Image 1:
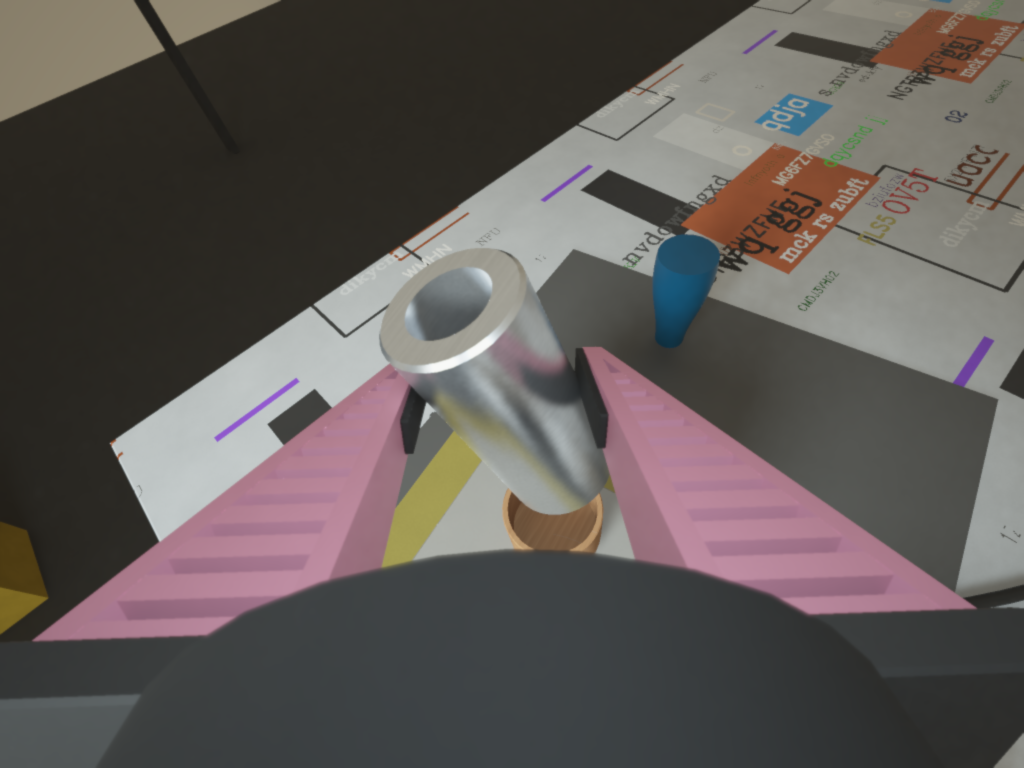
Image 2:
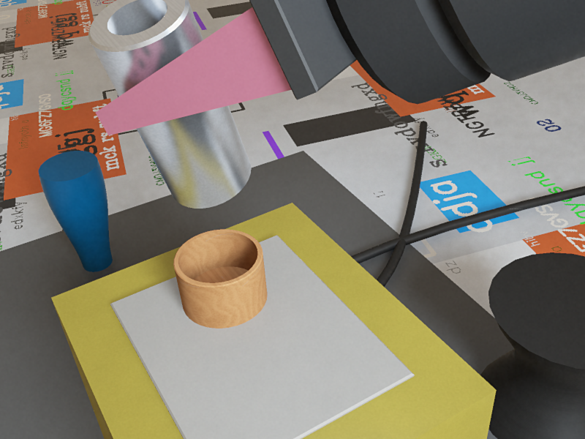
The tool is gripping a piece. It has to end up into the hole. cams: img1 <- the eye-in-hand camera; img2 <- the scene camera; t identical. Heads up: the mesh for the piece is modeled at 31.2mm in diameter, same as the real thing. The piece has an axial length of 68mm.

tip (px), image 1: (559, 462)
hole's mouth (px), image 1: (552, 507)
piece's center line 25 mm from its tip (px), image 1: (528, 419)
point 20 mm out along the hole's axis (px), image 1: (548, 485)
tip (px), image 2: (210, 176)
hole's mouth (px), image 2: (218, 256)
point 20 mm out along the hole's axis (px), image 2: (211, 215)
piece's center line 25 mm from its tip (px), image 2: (187, 126)
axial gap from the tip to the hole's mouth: 35 mm
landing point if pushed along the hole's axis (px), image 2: (221, 250)
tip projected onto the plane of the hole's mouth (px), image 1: (562, 505)

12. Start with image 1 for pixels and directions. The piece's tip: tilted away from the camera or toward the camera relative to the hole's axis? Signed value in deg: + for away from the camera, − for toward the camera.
-4

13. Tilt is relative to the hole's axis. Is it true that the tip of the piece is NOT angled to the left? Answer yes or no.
yes

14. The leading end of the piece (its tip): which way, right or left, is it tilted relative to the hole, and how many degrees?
Right, 15°

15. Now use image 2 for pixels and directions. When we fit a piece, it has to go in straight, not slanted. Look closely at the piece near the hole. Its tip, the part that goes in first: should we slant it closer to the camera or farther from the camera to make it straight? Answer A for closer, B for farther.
A

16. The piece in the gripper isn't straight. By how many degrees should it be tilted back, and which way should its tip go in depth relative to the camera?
11°, tip toward the camera
